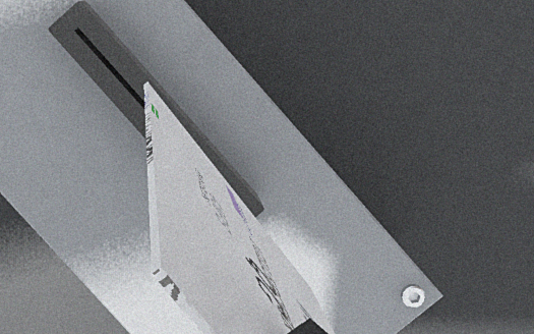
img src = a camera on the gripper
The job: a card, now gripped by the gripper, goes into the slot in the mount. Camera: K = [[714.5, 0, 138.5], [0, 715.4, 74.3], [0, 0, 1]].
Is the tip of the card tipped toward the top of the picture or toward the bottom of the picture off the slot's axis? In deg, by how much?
up, 2 degrees
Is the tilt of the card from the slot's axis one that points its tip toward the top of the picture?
yes
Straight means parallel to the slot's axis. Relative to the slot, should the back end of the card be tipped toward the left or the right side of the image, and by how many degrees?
Toward the left side, 2 degrees
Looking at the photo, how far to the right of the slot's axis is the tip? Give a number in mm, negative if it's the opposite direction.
14
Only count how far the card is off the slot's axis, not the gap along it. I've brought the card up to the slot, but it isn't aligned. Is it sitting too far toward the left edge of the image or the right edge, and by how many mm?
The right edge, 14 mm
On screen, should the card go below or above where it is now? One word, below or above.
above
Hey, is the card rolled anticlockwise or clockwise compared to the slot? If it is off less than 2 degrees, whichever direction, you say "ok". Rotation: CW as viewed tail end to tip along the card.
clockwise
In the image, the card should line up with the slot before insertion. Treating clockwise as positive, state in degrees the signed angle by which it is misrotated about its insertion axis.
+4°
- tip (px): (229, 188)
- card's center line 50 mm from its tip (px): (276, 307)
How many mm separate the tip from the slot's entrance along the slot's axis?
Hard to tell from nearly end-on: probably 11 to 28 mm. A look from the side would help.
